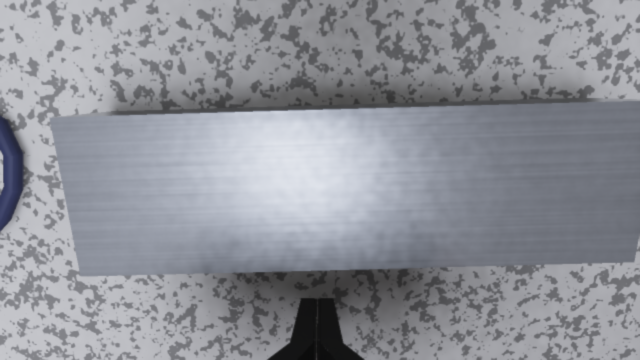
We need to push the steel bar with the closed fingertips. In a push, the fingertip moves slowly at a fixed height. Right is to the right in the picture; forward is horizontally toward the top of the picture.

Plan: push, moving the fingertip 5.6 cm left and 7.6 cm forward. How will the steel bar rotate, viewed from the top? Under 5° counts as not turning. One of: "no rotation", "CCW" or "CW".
CW

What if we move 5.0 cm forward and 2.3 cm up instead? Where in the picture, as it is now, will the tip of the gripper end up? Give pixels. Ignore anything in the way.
[315, 203]
